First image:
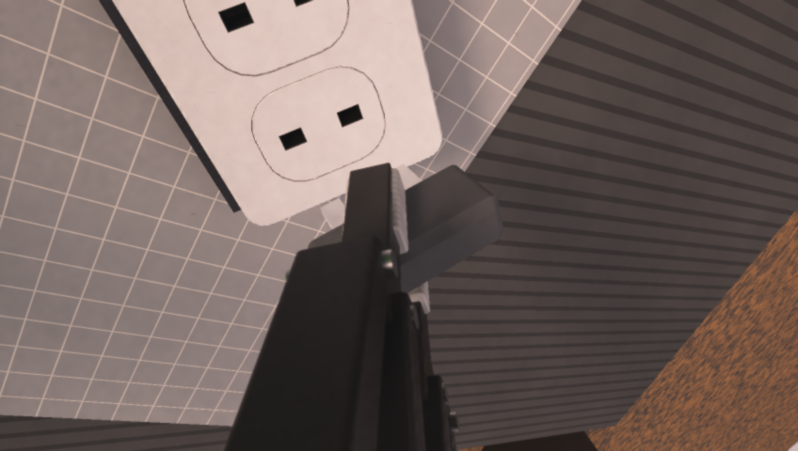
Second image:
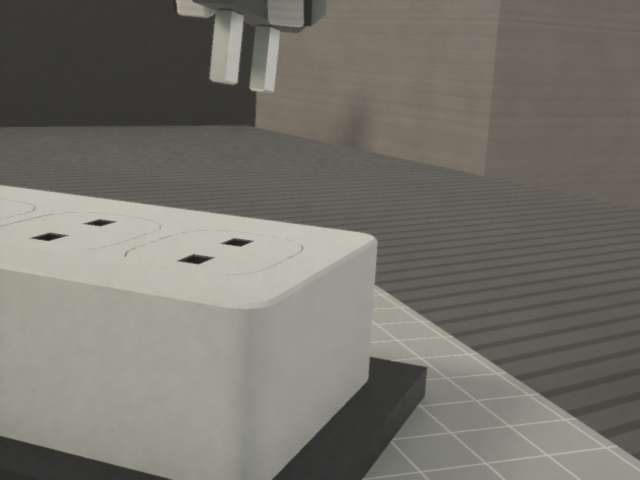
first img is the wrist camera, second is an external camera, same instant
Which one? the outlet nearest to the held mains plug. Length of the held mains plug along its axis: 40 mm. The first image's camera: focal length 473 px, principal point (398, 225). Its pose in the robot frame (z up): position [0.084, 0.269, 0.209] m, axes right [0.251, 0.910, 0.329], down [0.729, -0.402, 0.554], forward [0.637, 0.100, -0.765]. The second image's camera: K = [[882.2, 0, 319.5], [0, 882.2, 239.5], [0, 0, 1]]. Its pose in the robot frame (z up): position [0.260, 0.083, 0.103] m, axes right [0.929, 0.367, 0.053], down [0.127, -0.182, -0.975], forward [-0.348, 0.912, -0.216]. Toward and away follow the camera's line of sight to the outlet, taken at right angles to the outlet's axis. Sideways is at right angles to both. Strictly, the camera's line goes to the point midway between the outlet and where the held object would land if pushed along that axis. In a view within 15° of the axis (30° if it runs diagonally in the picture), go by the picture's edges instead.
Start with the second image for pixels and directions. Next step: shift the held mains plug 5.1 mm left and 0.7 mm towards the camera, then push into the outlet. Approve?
No. Swing the held mains plug's rear end 4 degrees left and 6 degrees towards the camera, pivoting on its leading end. Then make that move, and guide it straight in.
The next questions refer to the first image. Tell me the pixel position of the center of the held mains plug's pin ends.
(363, 189)
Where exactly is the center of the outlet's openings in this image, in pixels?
(321, 127)
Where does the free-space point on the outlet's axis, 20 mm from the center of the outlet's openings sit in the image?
(334, 151)
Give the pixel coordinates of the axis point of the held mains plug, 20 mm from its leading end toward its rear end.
(392, 223)
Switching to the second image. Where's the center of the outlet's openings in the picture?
(217, 250)
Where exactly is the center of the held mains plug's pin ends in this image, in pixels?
(243, 87)
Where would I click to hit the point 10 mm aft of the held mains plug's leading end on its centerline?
(247, 45)
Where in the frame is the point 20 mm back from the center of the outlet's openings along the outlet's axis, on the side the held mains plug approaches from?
(219, 171)
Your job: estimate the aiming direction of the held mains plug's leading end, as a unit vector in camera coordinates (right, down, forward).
[-0.11, 0.99, 0.11]
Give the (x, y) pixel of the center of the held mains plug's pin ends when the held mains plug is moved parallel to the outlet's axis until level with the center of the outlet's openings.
(237, 250)
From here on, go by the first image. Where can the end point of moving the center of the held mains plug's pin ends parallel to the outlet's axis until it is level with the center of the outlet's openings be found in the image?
(333, 134)
